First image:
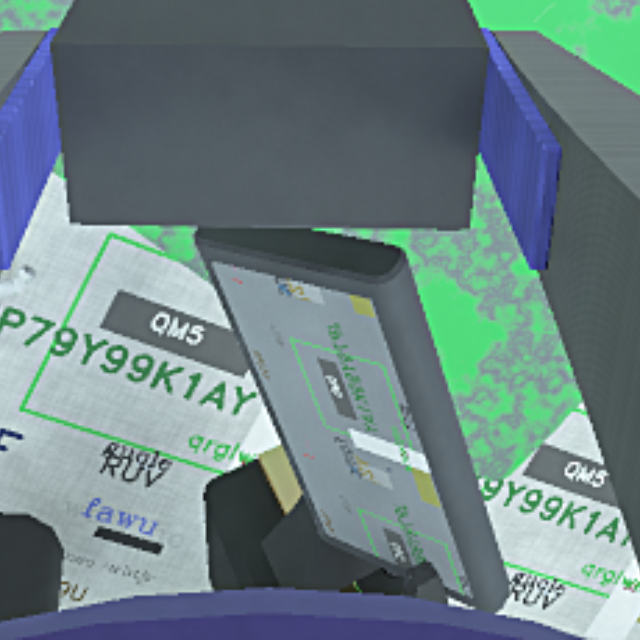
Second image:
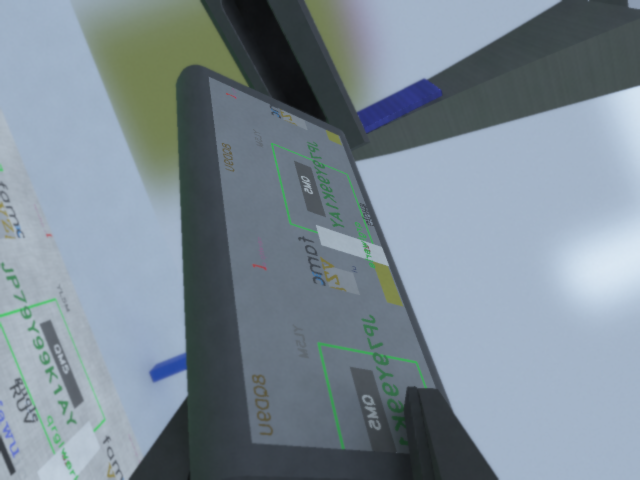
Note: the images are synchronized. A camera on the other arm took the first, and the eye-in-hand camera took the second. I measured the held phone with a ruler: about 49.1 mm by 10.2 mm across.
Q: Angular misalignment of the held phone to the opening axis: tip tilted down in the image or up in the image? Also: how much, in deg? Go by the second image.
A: up, 15.6°
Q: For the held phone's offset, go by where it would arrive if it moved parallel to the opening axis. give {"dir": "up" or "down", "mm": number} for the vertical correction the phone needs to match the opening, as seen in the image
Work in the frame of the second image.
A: {"dir": "up", "mm": 7.1}
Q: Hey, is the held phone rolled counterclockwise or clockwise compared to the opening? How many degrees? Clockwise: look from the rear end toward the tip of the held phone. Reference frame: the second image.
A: counterclockwise, 32.1°
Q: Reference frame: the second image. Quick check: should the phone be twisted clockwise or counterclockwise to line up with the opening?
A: clockwise
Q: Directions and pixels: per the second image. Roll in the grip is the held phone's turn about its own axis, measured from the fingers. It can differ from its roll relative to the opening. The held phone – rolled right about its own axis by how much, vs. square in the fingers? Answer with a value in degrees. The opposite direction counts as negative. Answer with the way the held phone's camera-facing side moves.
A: 33.4
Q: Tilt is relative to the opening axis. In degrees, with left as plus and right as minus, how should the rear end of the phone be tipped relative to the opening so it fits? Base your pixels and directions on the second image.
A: +7.0°
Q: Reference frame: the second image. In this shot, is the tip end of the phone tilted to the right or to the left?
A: It's tilted to the left.
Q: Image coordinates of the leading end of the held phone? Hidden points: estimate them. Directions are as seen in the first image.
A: (291, 241)
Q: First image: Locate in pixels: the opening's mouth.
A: (266, 180)
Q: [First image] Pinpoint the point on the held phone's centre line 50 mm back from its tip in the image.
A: (357, 416)
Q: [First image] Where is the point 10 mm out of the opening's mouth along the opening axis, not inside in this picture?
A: (266, 224)
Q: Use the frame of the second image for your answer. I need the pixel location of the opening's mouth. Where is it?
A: (278, 68)
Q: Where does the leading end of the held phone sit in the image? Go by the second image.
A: (266, 113)
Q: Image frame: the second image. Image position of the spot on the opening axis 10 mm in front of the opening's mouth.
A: (279, 76)
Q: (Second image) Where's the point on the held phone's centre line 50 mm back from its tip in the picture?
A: (299, 250)
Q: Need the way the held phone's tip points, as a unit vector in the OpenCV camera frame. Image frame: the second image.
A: [-0.20, -0.72, 0.67]
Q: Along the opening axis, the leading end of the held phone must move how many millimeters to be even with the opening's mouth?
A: 19.1 mm
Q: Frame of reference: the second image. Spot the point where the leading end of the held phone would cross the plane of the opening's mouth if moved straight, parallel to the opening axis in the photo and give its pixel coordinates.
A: (266, 93)
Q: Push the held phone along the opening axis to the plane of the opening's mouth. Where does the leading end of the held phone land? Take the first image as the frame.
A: (292, 159)
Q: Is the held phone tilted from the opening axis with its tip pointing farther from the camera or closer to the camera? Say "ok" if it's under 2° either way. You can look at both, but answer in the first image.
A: ok
